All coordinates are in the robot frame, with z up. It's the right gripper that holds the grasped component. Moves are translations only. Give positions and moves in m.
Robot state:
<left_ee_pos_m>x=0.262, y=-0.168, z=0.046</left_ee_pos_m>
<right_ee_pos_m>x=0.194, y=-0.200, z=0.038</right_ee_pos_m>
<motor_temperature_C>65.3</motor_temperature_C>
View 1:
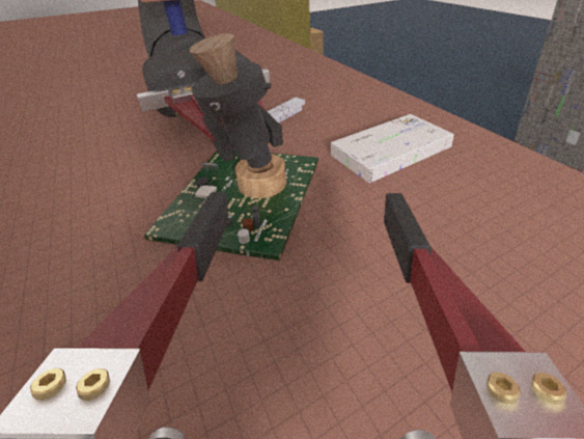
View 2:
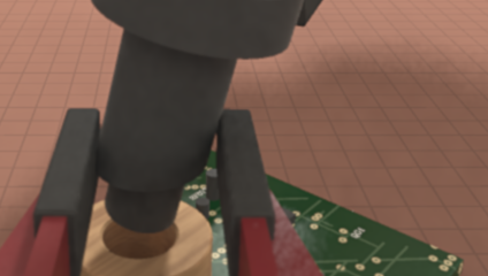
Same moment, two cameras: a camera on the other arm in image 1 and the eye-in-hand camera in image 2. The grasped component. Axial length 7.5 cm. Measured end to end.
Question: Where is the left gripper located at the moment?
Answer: x=0.262, y=-0.168, z=0.046
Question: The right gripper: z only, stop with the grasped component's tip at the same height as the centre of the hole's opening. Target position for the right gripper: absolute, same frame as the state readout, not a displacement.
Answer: x=0.194, y=-0.200, z=0.034
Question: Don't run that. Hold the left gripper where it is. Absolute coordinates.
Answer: x=0.262, y=-0.168, z=0.046
